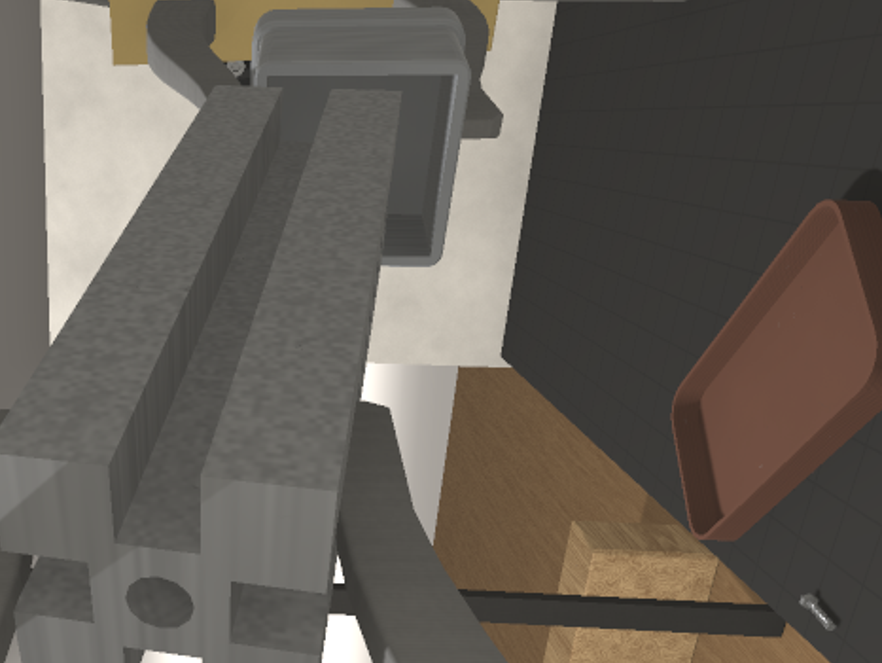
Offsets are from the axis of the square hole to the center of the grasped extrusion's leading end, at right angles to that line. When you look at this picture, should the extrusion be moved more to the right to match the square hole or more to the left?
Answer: right
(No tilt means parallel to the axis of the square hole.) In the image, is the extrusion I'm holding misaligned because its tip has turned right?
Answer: Yes
